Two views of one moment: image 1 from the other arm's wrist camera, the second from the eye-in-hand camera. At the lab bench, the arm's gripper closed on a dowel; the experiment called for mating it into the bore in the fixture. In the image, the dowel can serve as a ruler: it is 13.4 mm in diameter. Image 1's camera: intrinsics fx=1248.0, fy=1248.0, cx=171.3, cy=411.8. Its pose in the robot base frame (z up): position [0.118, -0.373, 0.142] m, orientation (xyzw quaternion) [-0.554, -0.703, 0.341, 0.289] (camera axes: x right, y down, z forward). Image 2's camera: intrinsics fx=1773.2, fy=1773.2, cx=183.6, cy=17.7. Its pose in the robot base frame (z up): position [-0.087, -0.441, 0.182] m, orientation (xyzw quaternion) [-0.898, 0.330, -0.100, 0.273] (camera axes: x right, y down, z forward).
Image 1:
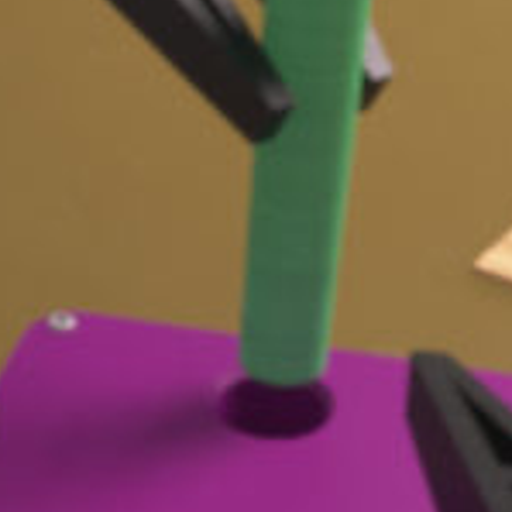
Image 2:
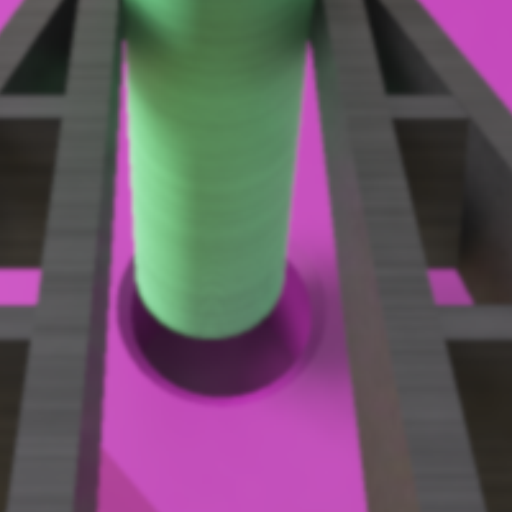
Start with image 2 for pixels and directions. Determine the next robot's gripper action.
It's lined up and straight, so guide it straight in.
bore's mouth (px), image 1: [271, 400]
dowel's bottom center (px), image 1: [281, 359]
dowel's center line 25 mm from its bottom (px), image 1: [296, 212]
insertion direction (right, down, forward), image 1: [-0.03, 0.80, 0.60]
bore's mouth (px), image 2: [221, 306]
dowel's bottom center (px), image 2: [210, 269]
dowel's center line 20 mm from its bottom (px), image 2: [213, 162]
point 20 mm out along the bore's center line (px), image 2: [225, 207]
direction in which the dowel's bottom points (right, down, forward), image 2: [0.00, 0.56, 0.83]
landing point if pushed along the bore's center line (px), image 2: [209, 304]
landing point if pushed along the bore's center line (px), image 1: [278, 398]

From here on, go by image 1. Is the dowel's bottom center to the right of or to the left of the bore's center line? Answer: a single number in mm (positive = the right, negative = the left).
0.9

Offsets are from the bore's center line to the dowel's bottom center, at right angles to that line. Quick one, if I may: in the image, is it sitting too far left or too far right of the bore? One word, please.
right
